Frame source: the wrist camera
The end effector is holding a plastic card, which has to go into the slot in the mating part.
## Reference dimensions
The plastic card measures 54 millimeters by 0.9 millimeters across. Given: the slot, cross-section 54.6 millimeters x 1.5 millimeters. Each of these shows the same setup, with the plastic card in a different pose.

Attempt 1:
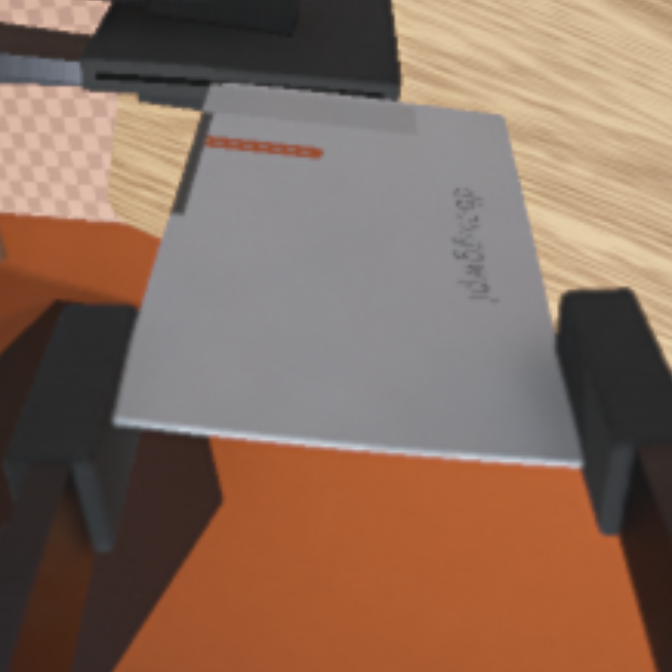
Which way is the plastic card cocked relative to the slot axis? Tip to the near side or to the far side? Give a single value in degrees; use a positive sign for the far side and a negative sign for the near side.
0
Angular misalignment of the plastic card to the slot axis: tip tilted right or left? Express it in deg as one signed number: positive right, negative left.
2
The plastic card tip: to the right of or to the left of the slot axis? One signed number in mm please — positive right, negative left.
22.2
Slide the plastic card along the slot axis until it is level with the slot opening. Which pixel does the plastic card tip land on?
(358, 89)
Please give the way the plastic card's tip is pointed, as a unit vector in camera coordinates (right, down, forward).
[0.01, -0.58, 0.82]

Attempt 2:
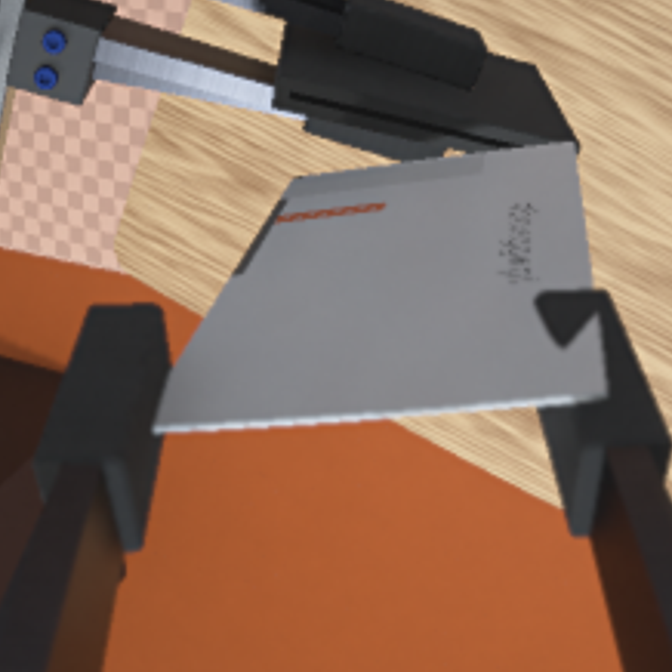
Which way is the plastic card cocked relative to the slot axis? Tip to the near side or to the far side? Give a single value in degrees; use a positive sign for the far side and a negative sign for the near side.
8
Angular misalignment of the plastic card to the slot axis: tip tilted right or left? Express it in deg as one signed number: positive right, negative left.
9
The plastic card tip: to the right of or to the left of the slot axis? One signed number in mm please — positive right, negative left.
-1.2
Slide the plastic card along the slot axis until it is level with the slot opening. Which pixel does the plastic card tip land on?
(429, 151)
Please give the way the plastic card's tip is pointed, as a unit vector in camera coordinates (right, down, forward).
[0.16, -0.41, 0.90]

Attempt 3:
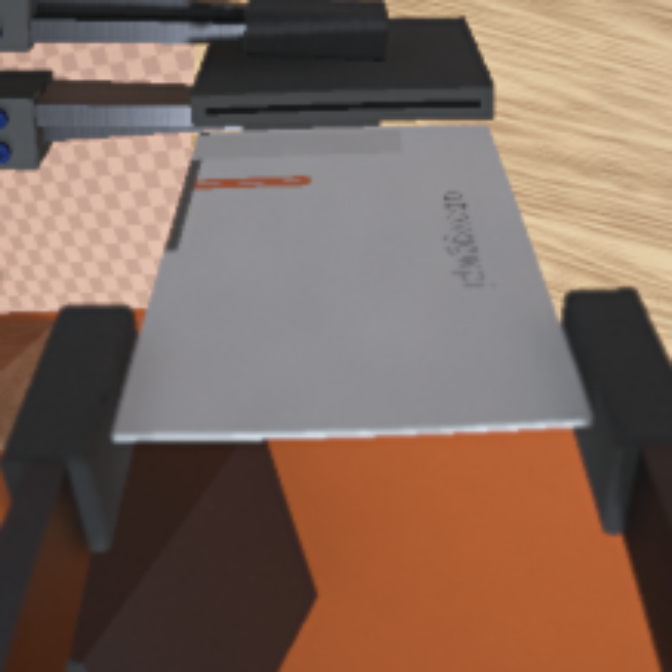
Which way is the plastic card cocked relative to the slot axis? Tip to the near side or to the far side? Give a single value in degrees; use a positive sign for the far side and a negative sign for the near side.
0
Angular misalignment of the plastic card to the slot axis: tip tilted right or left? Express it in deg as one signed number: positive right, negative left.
0
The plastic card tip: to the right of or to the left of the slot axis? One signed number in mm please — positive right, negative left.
0.0
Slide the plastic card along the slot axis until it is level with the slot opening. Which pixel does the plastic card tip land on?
(342, 106)
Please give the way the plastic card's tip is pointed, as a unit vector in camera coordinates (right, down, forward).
[-0.03, -0.50, 0.87]
